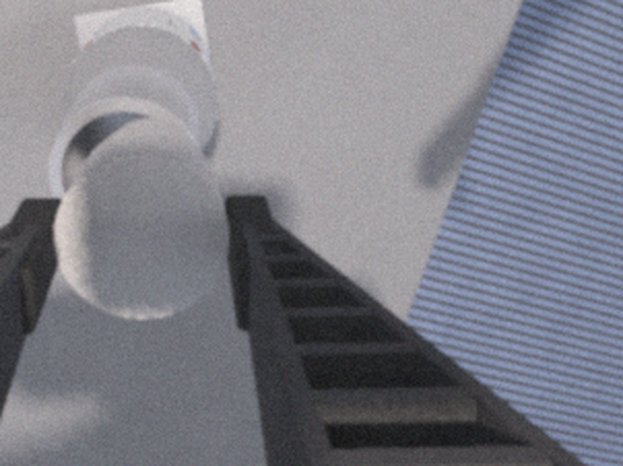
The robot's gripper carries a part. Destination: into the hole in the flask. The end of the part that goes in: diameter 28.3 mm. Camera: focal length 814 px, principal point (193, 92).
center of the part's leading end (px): (151, 165)
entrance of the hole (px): (124, 173)
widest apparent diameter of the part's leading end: 98 px
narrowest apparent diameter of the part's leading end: 94 px
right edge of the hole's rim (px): (186, 183)
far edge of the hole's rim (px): (114, 232)
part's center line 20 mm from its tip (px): (147, 195)
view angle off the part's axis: 17.0 deg
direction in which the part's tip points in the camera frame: [-0.01, -0.20, 0.98]
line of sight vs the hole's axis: 17.4 deg
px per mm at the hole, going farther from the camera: 4.2
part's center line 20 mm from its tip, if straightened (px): (147, 194)
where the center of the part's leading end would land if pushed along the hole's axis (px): (151, 161)
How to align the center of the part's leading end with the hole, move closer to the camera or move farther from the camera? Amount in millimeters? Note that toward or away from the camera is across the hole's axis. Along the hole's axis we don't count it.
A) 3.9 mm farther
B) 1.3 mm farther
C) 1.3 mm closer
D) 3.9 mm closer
A
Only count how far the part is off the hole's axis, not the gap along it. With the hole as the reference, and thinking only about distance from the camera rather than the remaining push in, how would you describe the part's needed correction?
Further from the camera
